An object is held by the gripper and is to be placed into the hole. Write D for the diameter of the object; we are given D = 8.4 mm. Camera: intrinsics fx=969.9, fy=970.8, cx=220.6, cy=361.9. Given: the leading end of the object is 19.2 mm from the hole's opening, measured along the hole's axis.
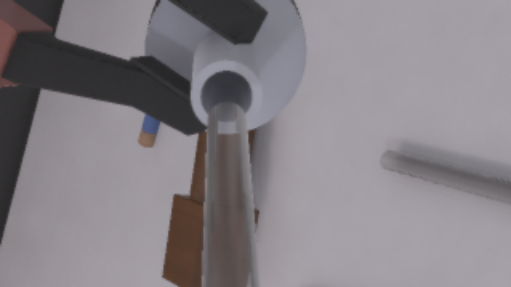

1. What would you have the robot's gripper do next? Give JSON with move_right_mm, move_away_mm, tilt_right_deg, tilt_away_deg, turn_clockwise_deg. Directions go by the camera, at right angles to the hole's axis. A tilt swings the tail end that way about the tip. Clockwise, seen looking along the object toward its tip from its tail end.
{"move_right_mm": 0.0, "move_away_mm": 0.3, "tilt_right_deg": 0, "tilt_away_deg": 0, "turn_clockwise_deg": 0}
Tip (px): (227, 121)
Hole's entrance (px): (226, 96)
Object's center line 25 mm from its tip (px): (227, 162)
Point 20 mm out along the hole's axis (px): (227, 124)
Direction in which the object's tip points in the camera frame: [0.00, -0.52, 0.85]
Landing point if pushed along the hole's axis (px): (226, 95)
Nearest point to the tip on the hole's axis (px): (227, 123)
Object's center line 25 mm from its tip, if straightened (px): (227, 162)
